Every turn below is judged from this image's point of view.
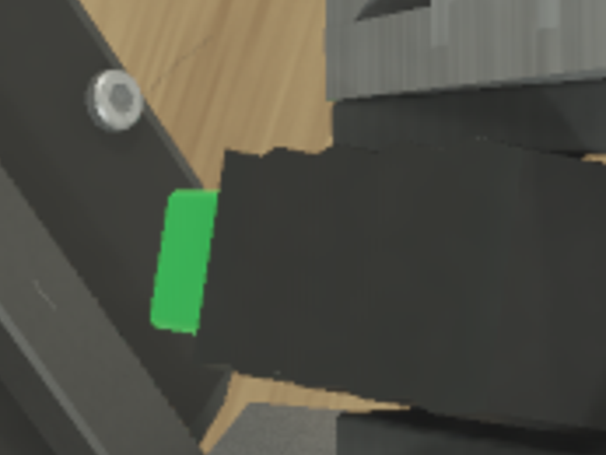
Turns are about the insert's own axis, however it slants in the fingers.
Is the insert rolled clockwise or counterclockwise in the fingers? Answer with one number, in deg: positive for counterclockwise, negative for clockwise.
-10.2
